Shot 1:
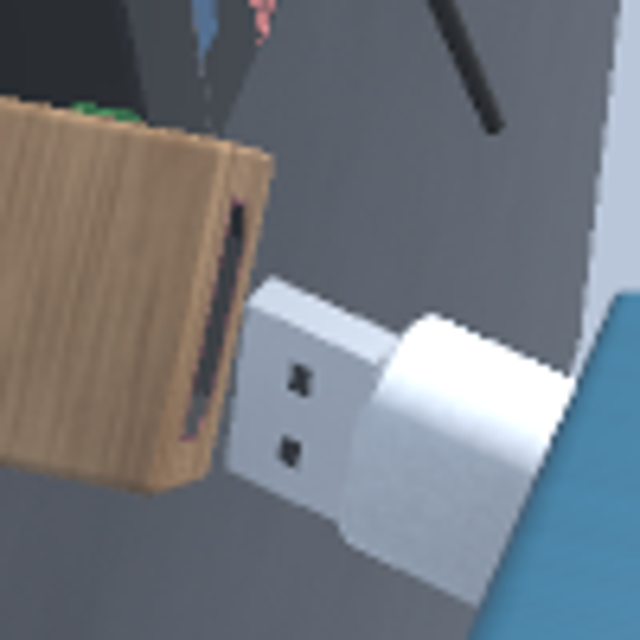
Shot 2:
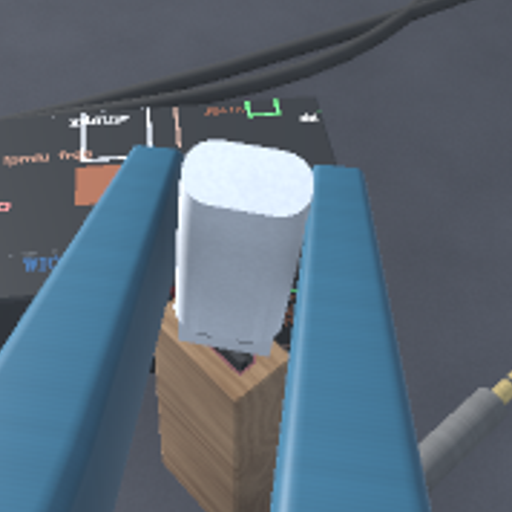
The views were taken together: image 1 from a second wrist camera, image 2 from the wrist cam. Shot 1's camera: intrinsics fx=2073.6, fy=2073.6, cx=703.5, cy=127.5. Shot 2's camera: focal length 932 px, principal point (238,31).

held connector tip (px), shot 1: (253,364)
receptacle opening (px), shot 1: (217,318)
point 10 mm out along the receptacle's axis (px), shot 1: (377,350)
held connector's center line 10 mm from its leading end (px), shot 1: (397,433)
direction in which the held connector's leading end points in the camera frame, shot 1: [-0.90, -0.39, 0.18]
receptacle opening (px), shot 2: (220,335)
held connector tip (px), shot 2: (225,335)
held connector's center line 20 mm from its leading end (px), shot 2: (234,273)
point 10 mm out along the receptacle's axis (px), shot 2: (219,292)
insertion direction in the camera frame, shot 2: [-0.01, 0.82, 0.57]
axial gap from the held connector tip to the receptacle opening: 2.9 mm
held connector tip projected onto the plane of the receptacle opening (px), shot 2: (225,347)
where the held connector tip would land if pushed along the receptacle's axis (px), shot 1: (206,355)
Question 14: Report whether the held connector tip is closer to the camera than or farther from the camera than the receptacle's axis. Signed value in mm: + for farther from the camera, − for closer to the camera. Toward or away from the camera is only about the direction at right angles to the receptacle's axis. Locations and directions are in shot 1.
-0.7
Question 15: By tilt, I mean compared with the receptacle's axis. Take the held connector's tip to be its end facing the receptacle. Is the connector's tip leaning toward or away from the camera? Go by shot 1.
It's leaning away from the camera.
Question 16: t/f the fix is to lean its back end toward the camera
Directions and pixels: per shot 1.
false
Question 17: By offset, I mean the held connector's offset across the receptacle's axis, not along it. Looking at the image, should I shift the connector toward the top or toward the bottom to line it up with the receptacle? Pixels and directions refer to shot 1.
Shift it toward the top of the image.
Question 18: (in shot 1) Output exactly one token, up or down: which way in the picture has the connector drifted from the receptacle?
down
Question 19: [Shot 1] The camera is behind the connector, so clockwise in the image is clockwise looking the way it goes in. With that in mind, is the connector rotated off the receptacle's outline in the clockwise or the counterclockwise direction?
It's rotated off in the counterclockwise direction.
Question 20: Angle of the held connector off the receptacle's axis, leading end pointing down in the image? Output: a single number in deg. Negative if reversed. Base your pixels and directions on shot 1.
-13
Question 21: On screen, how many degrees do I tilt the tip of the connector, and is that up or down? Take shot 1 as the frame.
13°, down
